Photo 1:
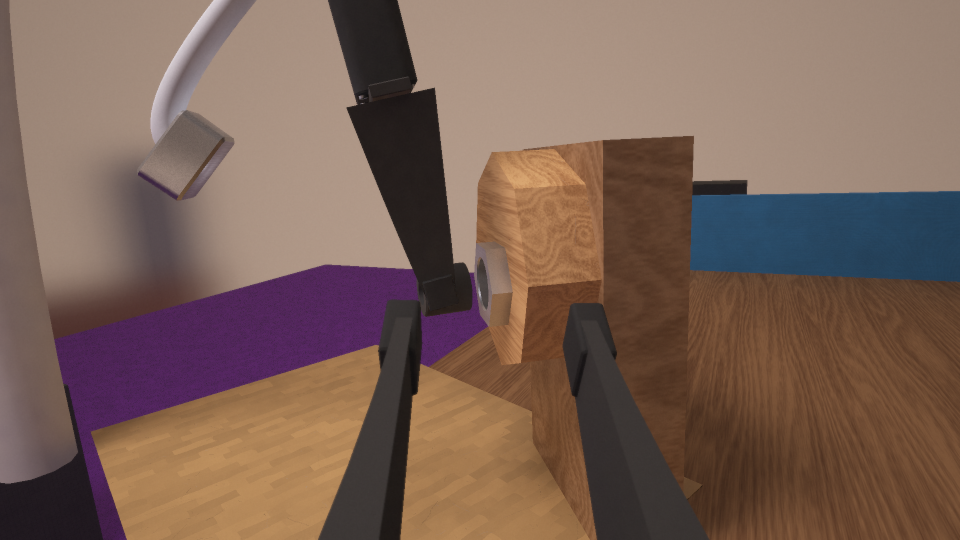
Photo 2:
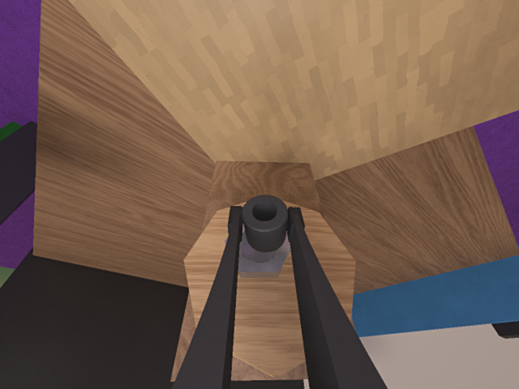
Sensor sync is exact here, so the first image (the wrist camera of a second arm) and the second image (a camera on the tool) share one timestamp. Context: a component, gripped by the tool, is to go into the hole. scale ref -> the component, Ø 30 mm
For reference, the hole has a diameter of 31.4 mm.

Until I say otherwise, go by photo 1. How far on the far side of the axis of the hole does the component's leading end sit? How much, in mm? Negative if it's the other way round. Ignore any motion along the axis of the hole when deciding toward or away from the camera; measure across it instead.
4.8
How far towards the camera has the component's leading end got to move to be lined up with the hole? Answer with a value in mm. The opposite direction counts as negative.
4.8
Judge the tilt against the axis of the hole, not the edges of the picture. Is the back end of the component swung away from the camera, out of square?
No
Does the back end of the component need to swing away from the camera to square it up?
Yes
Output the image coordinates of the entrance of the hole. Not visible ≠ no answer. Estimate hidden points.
[482, 284]
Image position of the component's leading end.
[465, 286]
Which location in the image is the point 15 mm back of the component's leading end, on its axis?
[442, 289]
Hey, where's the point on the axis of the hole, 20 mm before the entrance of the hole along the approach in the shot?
[450, 287]
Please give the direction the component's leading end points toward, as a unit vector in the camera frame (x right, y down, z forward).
[0.95, -0.13, 0.27]
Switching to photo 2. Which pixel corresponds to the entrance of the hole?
[259, 241]
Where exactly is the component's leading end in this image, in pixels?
[265, 233]
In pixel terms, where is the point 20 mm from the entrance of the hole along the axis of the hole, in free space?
[260, 228]
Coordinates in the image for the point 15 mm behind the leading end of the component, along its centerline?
[265, 222]
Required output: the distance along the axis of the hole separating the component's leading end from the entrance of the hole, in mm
9.7
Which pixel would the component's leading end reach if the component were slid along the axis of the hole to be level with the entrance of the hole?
[265, 240]
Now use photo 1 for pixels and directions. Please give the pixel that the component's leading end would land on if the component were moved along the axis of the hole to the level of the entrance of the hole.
[481, 284]
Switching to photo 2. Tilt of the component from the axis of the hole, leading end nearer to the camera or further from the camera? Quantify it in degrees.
0.3° nearer
